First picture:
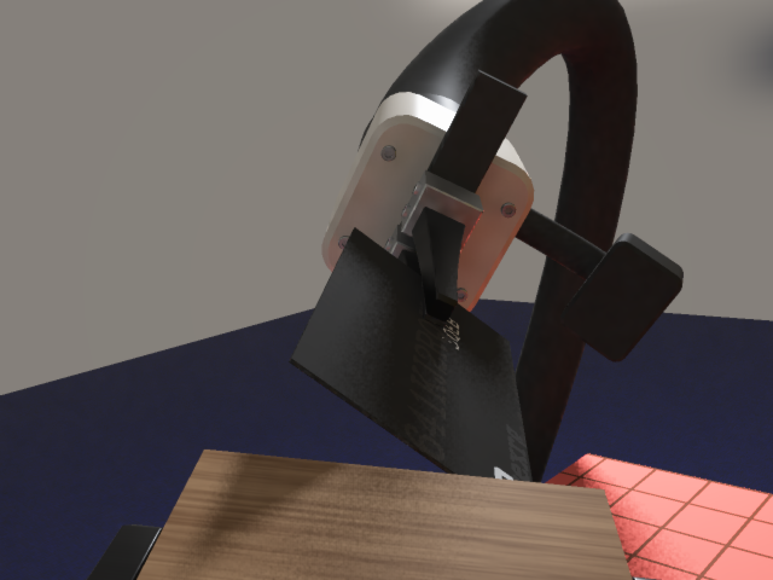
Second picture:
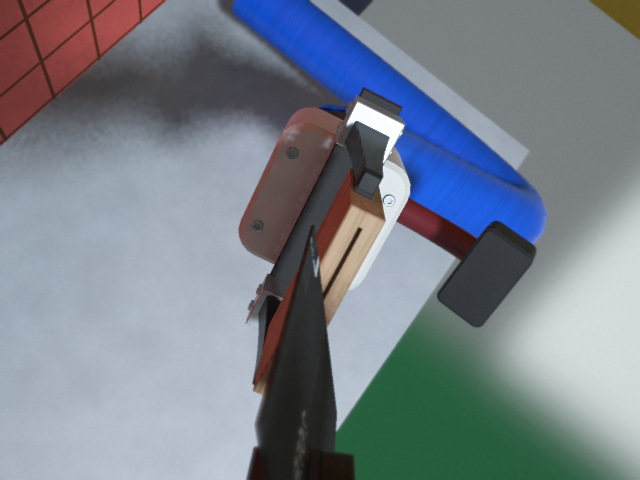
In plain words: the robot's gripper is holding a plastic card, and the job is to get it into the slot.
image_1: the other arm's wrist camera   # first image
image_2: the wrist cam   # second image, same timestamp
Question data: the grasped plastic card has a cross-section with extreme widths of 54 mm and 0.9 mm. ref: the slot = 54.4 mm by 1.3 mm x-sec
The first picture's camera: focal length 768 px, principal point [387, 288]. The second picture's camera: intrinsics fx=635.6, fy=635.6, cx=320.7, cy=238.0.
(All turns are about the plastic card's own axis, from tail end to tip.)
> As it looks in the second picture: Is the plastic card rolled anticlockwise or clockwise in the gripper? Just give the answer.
anticlockwise

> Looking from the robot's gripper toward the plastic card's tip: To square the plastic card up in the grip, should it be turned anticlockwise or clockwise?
clockwise

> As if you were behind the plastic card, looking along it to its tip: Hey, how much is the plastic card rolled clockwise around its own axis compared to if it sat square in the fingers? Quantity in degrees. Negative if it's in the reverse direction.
-11

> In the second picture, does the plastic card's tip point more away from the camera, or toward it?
away
